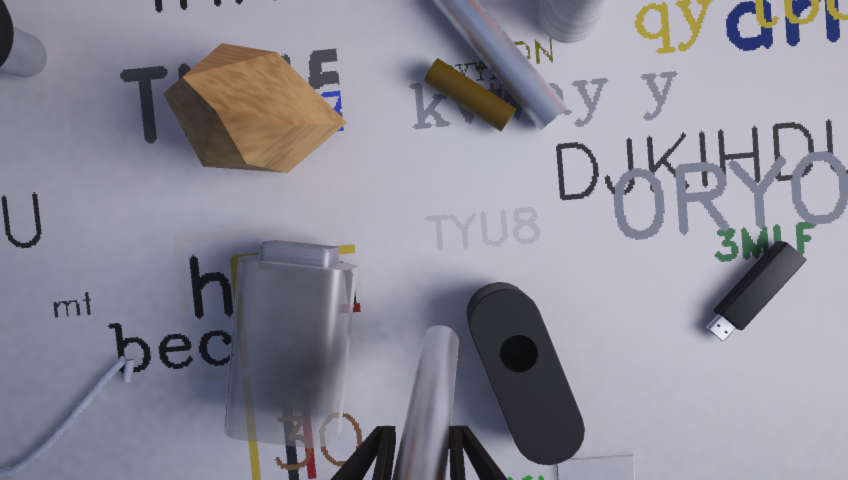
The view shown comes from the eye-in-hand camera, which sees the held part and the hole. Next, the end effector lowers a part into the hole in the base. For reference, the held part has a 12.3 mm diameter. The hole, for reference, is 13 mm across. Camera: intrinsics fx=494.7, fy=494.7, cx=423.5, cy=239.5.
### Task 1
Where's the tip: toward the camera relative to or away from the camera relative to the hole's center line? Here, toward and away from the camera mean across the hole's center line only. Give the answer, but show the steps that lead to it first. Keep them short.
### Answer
Tip at (440, 341), hole at (518, 353)
Gap along the axis ≈ 3.0 mm
Pushed straight in, it lands at (440, 338)
Its miss has a component of 37.5 px toward the camera
Scale that way ≈ 2.89 px/mm
Offset = 37.5 / 2.89 = 13.0 mm
Final answer: Toward
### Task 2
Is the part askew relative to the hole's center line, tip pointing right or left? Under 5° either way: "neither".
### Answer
Right
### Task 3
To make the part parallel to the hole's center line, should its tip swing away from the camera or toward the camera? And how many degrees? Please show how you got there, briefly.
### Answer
Tip at (440, 341)
50 mm back along its center line: (423, 454)
If it were straight, that would be at (441, 392)
The difference has a component of 58.8 px away from the camera
At about 4.11 px/mm, that's 58.8 / 4.11 = 14.3 mm
Its rear end leans asin(14.3 / 50) = 17° that way, so its tip points toward the camera
Final answer: 17° away
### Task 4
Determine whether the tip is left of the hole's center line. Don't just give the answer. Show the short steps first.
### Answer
Tip at (440, 341), hole at (518, 353)
Gap along the axis ≈ 3.0 mm
Pushed straight in, it lands at (440, 338)
Its miss has a component of 69.8 px left
Scale that way ≈ 2.92 px/mm
Offset = 69.8 / 2.92 = 23.9 mm
Final answer: Yes
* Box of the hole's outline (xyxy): [499, 334, 537, 372]
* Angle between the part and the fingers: 10°
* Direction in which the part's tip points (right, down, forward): [0.12, -0.37, 0.92]
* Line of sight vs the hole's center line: 18°
